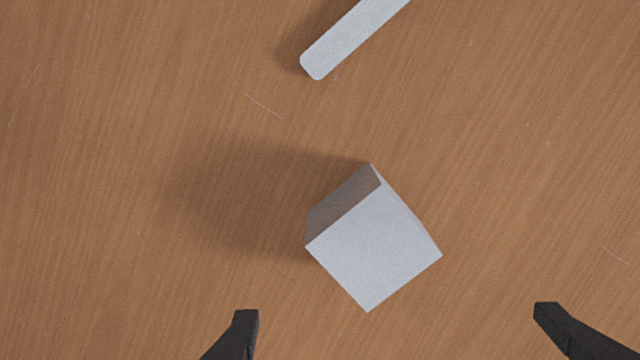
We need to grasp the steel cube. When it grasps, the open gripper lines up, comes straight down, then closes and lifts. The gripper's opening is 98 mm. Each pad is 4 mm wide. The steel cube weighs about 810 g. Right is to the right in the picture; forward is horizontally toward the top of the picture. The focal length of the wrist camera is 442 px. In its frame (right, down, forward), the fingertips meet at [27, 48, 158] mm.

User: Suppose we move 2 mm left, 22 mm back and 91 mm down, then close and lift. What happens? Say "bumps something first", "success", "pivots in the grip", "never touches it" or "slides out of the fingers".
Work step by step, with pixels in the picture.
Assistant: Open fingertips: [274, 261] and [446, 257]
Their height above the table: 11 mm
Way in: clear.
The fingers overlap it by 36 mm from their tips.
They meet a corner or a slope.
That's too steep for friction to hold.
Answer: slides out of the fingers

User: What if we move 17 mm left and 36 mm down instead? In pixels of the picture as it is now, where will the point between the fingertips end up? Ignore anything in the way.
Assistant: [342, 268]

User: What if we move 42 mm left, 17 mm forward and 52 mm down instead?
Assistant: [286, 219]

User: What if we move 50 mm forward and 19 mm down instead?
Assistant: [393, 164]

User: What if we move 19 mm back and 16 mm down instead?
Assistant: [387, 332]

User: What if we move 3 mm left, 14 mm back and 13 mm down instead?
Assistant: [380, 326]

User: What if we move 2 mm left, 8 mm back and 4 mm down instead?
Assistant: [388, 327]

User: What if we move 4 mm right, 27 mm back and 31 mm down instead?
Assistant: [388, 329]
